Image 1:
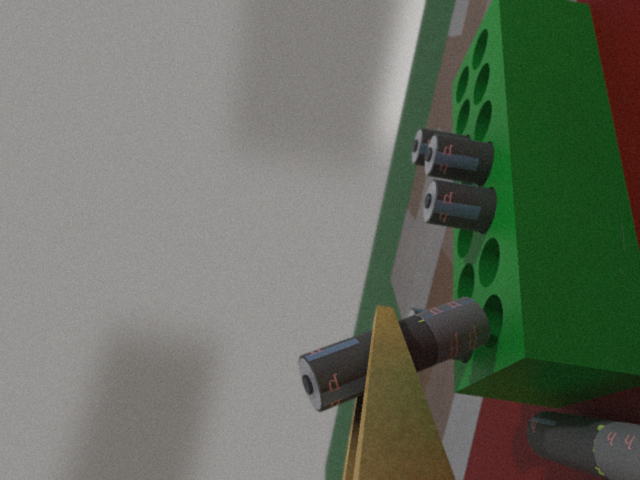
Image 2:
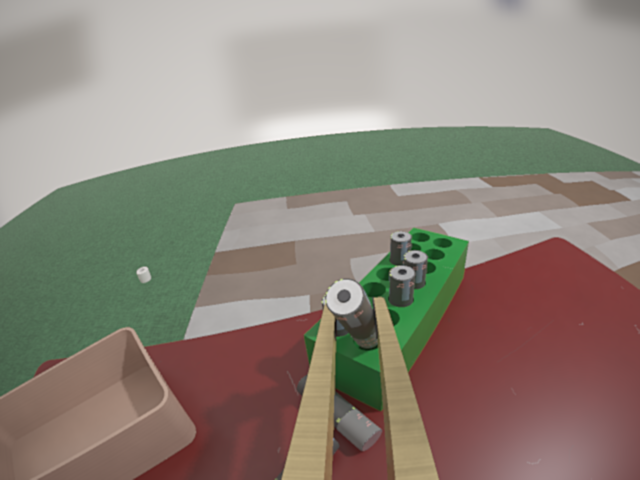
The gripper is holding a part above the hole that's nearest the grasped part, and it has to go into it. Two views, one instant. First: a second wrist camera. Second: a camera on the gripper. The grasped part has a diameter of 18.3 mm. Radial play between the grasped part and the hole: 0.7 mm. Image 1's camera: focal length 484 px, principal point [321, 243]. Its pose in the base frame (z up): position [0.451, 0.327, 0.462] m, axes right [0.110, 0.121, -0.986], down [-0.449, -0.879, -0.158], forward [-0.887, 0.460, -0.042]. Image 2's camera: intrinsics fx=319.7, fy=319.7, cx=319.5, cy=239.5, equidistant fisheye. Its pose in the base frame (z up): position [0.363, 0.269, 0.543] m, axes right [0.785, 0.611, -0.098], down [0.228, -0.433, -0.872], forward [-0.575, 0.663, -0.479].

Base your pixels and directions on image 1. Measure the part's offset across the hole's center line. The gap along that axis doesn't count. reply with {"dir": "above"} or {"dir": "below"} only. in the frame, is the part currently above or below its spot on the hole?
{"dir": "below"}
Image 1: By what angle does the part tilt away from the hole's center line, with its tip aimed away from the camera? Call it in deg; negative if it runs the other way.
17.8
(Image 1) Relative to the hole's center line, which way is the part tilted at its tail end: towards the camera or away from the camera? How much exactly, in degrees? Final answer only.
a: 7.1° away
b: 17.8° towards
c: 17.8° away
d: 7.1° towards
b
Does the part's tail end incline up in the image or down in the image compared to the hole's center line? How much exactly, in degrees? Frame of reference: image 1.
Down, 24.7°
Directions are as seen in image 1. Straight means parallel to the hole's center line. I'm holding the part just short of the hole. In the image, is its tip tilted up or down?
Up
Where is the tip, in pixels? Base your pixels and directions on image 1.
[472, 321]
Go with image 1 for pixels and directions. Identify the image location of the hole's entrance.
[491, 320]
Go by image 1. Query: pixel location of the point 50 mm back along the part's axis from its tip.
[351, 367]
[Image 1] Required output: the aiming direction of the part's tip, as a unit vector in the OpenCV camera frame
[0.90, -0.25, 0.36]
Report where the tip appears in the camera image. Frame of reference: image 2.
[368, 334]
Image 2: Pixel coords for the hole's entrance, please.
[368, 339]
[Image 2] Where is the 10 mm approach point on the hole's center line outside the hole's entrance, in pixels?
[368, 328]
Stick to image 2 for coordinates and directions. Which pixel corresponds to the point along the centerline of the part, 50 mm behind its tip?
[351, 307]
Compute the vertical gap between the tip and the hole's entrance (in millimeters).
7.3 mm
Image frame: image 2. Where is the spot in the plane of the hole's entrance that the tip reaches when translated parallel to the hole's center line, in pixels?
[368, 341]
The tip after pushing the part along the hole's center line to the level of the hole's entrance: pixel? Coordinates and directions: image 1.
[492, 324]
